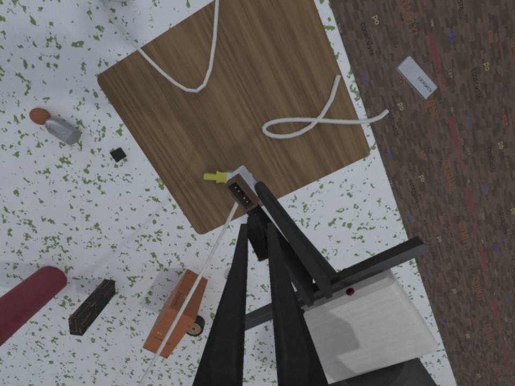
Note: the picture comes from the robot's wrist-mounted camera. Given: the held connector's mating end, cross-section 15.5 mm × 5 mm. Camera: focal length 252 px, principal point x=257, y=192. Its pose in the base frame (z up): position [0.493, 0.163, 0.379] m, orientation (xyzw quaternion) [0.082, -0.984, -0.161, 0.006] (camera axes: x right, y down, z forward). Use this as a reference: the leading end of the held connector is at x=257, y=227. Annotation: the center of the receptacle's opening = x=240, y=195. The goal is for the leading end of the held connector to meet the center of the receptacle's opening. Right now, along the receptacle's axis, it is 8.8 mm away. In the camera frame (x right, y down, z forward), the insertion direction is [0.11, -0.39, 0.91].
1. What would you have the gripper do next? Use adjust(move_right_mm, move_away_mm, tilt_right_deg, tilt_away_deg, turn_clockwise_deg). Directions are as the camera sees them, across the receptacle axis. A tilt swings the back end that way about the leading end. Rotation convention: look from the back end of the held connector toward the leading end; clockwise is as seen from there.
adjust(-13.3, -10.4, -5, 7, -14)
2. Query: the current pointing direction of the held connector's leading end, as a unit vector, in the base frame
[0.01, 0.00, -1.00]
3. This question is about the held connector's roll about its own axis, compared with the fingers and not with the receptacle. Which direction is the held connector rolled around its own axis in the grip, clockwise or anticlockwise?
Anticlockwise
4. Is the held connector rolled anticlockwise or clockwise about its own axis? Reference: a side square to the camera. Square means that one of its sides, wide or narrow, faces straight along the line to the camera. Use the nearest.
Anticlockwise
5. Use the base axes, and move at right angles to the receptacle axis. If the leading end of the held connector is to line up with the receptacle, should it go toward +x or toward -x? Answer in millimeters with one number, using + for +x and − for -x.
12
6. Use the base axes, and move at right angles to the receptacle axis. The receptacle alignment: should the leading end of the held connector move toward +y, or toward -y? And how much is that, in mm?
-y, 12 mm
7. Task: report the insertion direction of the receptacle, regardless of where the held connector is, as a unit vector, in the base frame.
[-0.08, -0.10, -0.99]
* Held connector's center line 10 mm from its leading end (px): x=257, y=236
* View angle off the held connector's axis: 26 deg
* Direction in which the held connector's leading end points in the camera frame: [0.00, -0.32, 0.95]
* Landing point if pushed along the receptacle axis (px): x=259, y=219
